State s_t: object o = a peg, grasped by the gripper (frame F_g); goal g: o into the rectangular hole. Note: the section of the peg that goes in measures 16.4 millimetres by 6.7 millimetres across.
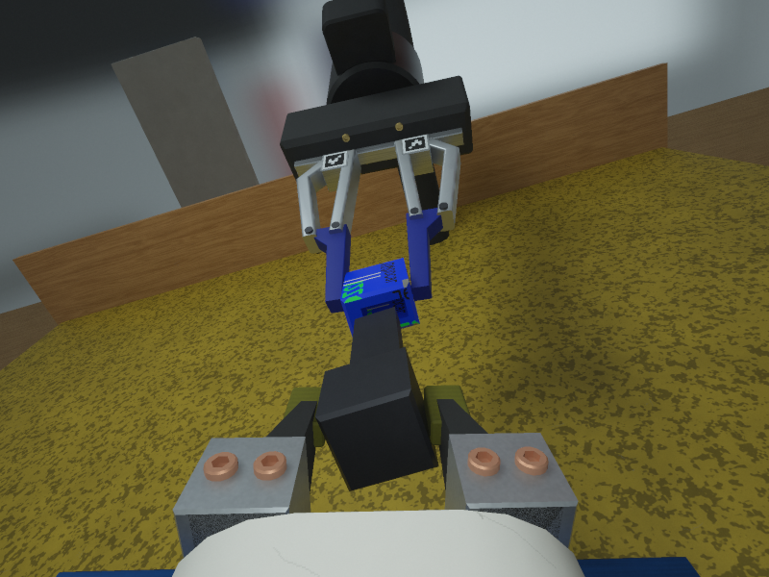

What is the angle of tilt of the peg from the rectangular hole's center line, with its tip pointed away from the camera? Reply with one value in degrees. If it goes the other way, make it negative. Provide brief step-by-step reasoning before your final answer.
If it were straight, the peg would be seen about 24° from end-on
It's seen about 24° from end-on
Its rear end leans 24 - 24 = 0°
Answer: 0
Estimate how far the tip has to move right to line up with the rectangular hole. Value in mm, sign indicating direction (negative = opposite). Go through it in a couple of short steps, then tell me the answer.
Tip at (377, 320), rectangular hole at (384, 312)
Gap along the axis ≈ 13.7 mm
Pushed straight in, it lands at (377, 307)
Its miss has a component of 7.4 px left
Scale that way ≈ 2.38 px/mm
Offset = 7.4 / 2.38 = 3.1 mm
Answer: 3.1
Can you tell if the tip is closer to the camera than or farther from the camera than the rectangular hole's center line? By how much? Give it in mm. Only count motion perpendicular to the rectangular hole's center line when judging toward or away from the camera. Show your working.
Tip at (377, 320), rectangular hole at (384, 312)
Gap along the axis ≈ 13.7 mm
Pushed straight in, it lands at (377, 307)
Its miss has a component of 5.3 px closer to the camera
Scale that way ≈ 2.21 px/mm
Offset = 5.3 / 2.21 = 2.4 mm
Answer: Closer, 2.4 mm
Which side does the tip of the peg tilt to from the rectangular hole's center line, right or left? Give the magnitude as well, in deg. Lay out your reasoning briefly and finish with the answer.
Tip at (377, 320)
50 mm back along its center line: (378, 391)
If it were straight, that would be at (378, 391)
The difference has a component of 0.0 px right
At about 3.56 px/mm, that's 0.0 / 3.56 = 0.0 mm
Its rear end leans asin(0.0 / 50) = 0° that way
Answer: 0 degrees
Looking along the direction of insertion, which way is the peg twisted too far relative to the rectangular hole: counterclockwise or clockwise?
counterclockwise
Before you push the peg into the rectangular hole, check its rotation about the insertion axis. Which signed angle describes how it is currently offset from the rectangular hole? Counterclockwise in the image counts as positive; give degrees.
+3°
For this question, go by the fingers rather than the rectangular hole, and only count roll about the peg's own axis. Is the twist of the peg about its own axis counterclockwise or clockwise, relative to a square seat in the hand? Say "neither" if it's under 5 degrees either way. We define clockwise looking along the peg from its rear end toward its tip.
Counterclockwise
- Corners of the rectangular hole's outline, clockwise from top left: (360, 308), (403, 297), (408, 316), (366, 327)
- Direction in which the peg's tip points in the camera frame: [-0.03, -0.33, 0.94]
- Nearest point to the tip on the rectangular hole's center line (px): (385, 325)
